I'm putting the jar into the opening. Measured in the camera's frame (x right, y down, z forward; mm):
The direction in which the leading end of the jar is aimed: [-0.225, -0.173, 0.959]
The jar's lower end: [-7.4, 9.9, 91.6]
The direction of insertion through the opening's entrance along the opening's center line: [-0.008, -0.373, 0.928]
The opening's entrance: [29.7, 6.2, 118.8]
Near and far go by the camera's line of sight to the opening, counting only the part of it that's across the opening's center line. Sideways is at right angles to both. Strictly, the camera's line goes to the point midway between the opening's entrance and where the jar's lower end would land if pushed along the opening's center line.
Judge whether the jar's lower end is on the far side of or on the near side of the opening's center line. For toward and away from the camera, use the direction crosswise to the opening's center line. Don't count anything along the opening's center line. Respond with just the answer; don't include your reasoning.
near side
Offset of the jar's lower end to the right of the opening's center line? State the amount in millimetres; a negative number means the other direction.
-34.5
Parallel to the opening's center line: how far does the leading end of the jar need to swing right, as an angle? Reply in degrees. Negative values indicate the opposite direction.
15
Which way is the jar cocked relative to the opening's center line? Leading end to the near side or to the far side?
far side
